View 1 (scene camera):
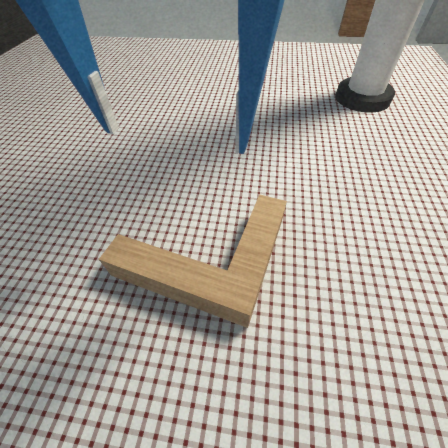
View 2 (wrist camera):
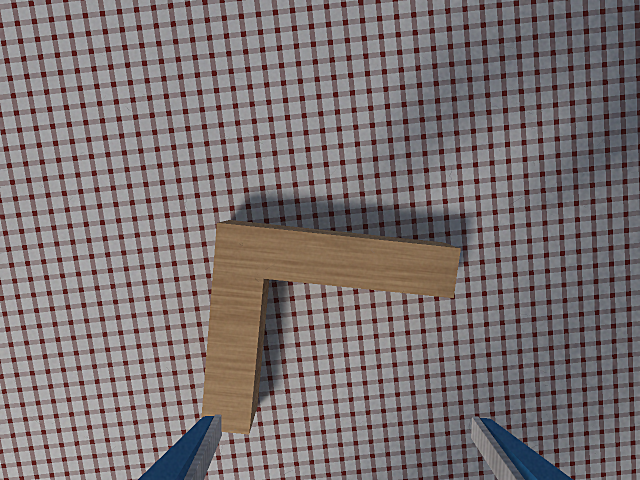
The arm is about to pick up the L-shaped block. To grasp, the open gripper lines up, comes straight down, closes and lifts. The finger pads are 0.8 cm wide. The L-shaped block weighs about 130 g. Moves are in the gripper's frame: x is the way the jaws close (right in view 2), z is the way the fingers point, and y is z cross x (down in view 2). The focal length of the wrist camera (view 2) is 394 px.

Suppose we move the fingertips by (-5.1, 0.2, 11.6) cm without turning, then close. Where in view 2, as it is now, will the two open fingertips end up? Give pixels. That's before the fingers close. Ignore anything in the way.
(184, 320) and (315, 321)

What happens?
It's held firmly, and lifts cleanly.

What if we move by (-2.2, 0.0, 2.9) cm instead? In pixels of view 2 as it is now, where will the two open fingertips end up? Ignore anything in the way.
(183, 383) and (386, 384)

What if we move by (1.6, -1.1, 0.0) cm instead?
(272, 392) and (523, 394)

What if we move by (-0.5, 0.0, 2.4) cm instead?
(225, 388) and (434, 390)

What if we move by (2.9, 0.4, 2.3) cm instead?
(311, 402) and (522, 404)

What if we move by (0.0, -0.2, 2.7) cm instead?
(238, 381) and (445, 383)

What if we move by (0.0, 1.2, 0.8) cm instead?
(228, 442) and (460, 444)

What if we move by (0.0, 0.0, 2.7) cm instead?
(238, 386) and (444, 387)
